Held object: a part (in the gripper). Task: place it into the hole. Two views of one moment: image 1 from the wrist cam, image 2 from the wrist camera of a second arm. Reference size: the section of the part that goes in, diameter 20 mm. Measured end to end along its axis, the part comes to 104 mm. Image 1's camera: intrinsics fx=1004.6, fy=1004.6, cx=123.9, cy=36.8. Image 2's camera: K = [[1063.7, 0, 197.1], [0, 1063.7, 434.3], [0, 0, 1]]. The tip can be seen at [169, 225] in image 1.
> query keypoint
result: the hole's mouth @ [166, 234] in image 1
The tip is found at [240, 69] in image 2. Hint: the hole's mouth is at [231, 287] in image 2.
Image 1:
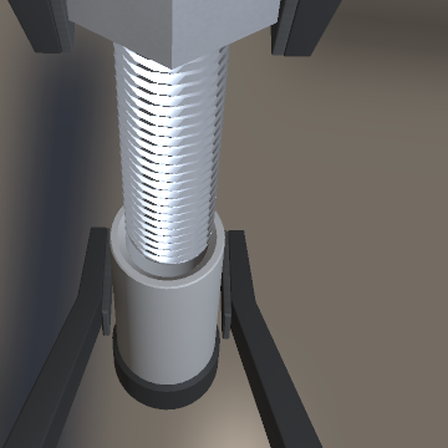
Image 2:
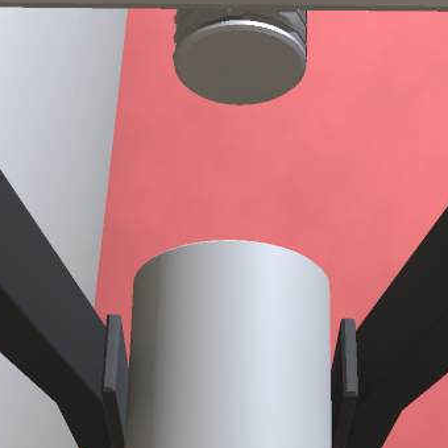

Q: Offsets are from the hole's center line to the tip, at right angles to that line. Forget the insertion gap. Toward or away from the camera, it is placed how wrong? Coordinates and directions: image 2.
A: Too much toward the camera
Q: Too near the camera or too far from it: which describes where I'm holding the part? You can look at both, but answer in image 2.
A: Too near the camera.
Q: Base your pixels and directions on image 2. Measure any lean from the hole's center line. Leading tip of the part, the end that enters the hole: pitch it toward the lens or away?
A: Toward the lens
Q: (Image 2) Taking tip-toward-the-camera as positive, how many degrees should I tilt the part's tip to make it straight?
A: 3 degrees
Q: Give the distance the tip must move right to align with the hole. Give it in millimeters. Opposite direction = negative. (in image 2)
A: -1
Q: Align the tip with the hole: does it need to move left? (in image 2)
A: Yes
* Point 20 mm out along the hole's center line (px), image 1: [167, 192]
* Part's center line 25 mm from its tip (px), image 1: [170, 168]
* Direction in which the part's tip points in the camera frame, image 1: [0.03, 0.61, 0.79]
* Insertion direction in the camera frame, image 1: [0.03, 0.65, 0.76]
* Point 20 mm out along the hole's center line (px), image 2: [233, 170]
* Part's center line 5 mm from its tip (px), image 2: [240, 40]
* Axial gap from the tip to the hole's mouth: 28 mm
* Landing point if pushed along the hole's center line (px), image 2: [236, 241]
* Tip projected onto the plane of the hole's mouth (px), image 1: [168, 284]
